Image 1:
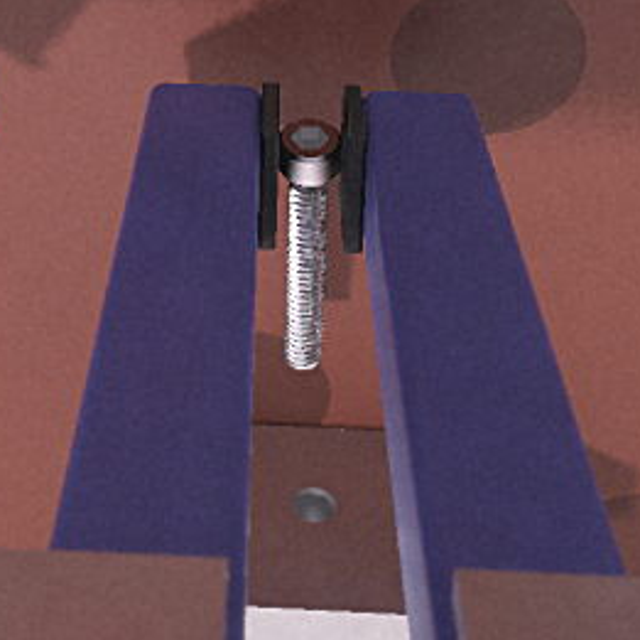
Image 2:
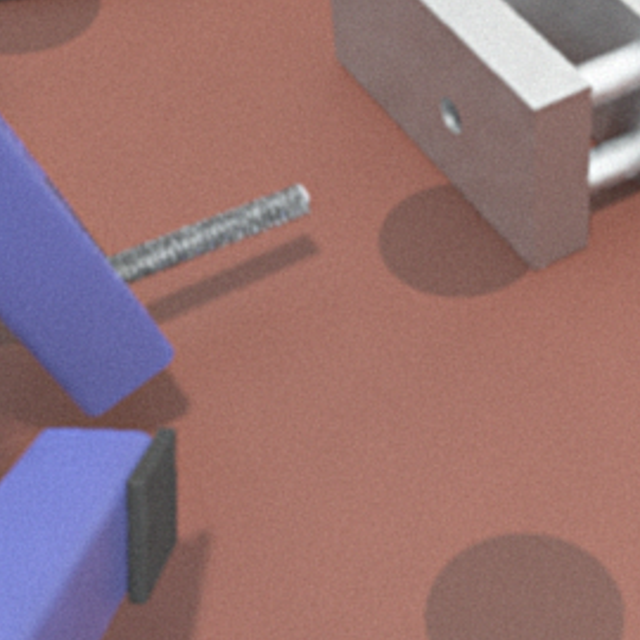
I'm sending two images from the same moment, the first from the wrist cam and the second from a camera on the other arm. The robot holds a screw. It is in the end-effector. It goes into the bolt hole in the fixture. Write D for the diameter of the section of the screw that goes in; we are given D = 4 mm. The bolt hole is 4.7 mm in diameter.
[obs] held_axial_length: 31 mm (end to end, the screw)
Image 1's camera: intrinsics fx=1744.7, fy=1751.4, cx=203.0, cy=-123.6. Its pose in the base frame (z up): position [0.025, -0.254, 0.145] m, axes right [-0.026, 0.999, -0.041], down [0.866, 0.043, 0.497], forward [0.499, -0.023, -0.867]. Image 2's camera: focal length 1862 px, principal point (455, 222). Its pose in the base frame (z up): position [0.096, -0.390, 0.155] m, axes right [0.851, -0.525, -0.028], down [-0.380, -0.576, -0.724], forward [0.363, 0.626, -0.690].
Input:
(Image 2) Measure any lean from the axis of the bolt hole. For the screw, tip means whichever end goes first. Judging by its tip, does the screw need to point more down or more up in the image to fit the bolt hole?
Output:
up

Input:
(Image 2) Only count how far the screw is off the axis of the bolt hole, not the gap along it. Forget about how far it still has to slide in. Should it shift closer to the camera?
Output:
No

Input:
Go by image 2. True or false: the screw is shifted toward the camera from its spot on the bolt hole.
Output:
True

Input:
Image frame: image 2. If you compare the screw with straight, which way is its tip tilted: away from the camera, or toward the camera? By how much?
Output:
Away from the camera, 4 degrees

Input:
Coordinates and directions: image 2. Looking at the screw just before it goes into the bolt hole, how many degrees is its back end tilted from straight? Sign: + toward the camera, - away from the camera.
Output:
+4°

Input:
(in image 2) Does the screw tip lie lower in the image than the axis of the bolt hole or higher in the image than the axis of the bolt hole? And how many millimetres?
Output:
2.3 mm lower

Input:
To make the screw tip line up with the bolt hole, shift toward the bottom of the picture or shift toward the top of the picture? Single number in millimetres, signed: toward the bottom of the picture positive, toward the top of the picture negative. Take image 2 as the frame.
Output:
-2.3
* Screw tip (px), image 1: (303, 355)
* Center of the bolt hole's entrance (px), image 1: (313, 504)
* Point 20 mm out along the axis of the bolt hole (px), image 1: (324, 373)
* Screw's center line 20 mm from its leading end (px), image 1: (307, 218)
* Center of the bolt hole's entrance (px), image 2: (450, 114)
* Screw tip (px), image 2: (302, 199)
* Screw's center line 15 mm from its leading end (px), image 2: (185, 244)
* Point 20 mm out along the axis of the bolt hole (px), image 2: (303, 177)
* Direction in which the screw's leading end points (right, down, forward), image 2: [0.83, -0.34, 0.44]
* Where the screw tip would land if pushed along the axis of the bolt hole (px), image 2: (461, 131)
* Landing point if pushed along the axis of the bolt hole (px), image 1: (292, 496)
